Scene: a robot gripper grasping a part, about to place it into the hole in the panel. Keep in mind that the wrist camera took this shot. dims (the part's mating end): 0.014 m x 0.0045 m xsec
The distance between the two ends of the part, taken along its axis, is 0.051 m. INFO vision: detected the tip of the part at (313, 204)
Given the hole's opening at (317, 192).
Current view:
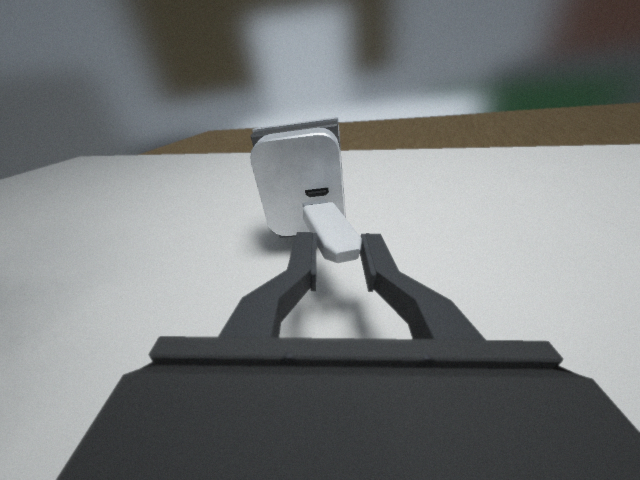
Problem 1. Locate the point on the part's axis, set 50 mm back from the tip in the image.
(347, 254)
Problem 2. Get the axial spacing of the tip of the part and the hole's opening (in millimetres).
10.4 mm
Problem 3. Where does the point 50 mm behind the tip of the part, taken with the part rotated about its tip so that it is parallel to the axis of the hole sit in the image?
(311, 254)
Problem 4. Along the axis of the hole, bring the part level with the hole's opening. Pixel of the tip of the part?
(314, 197)
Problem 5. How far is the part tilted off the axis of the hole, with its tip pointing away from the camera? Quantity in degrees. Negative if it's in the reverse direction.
-2
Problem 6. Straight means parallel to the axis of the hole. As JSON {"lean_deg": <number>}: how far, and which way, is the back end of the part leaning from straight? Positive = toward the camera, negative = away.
{"lean_deg": -2}
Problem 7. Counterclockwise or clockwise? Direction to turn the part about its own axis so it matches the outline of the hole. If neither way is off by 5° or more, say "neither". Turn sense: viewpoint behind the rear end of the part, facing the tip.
Counterclockwise
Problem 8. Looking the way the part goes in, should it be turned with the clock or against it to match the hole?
Against it
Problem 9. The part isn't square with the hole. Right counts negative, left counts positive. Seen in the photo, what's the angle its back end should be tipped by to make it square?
18°
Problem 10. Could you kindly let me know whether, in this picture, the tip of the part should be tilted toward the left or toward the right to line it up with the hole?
The tip should be tilted toward the right.
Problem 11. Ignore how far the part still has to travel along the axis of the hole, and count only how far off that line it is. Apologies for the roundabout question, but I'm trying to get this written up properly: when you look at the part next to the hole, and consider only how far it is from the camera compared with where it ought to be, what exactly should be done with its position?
Move it closer to the camera
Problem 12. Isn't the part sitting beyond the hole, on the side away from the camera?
Yes
